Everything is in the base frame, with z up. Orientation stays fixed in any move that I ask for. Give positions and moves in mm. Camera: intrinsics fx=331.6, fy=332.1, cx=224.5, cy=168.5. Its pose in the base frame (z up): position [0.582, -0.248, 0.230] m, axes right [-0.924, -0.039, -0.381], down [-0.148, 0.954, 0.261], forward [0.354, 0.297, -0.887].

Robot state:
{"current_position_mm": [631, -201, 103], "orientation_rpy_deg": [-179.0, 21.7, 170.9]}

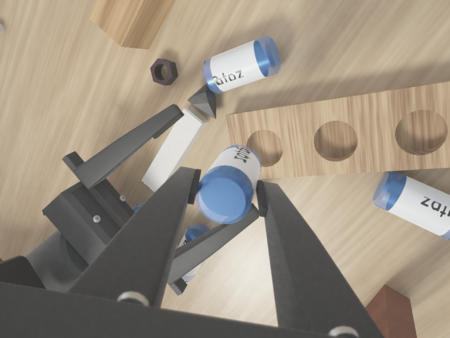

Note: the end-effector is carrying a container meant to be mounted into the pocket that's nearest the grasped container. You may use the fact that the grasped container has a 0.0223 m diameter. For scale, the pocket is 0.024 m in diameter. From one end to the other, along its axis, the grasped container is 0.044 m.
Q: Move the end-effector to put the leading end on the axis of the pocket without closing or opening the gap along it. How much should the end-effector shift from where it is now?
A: [0, 1, 0]
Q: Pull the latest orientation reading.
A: [-179.0, 21.7, 170.9]
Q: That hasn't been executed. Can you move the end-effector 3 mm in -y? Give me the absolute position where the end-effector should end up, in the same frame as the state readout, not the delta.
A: [631, -204, 103]
